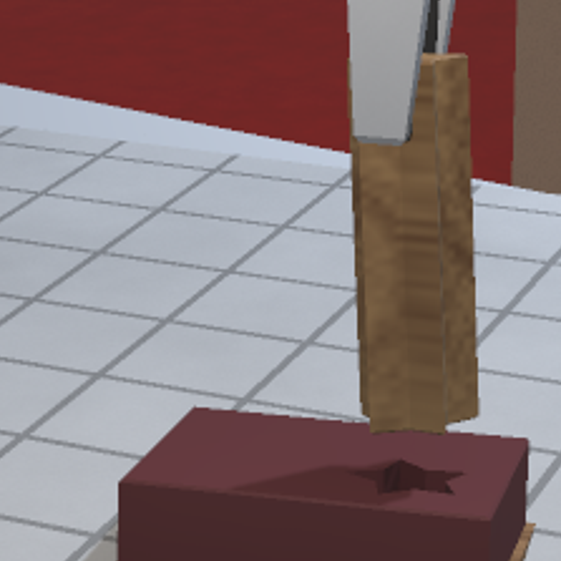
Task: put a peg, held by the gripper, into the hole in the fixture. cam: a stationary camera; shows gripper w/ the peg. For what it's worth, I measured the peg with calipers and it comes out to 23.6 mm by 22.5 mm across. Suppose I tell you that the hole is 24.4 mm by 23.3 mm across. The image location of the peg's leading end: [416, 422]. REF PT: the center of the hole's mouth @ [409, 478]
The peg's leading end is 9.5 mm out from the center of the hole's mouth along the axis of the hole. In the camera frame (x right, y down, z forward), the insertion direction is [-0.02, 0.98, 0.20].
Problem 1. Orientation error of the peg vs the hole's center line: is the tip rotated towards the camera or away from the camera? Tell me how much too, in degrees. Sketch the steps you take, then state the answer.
If it were straight, the peg would be seen about 74° from end-on
It's seen about 75° from end-on
Its back end leans 75 - 74 = 1° away from the camera, so its tip points towards the camera
Answer: 1 degree towards
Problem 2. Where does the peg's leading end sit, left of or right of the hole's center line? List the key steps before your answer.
Tip at [416, 422], hole at [409, 478]
Gap along the axis ≈ 9.5 mm
Pushed straight in, it lands at [414, 468]
Its miss has a component of 5.0 px right
Scale that way ≈ 5.14 px/mm
Offset = 5.0 / 5.14 = 1.0 mm
Answer: right
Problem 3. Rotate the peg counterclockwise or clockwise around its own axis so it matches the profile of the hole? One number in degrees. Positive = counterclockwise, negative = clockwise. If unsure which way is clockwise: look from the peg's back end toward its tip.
+18
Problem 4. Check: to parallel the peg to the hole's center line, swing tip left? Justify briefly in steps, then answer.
Tip at [416, 422]
50 mm back along its center line: [407, 171]
If it were straight, that would be at [426, 172]
The difference has a component of 19.2 px left
At about 5.22 px/mm, that's 19.2 / 5.22 = 3.7 mm
Its back end leans asin(3.7 / 50) = 4° that way, so its tip points right
Answer: yes
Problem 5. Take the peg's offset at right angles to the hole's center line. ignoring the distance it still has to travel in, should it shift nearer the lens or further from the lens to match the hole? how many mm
nearer the lens, 6.7 mm
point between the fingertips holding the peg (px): [396, 130]
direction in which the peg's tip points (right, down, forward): [0.06, 0.98, 0.17]
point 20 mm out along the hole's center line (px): [413, 379]
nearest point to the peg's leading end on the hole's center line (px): [411, 431]
